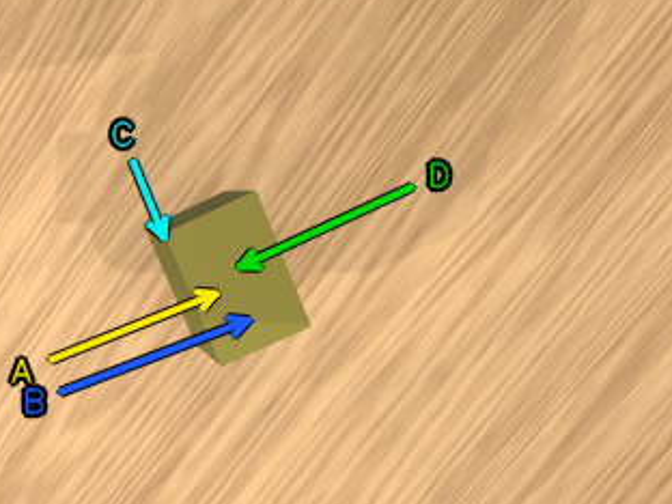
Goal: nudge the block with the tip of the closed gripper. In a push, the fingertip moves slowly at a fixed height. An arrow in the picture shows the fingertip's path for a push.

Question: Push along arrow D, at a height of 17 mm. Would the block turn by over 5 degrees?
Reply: No
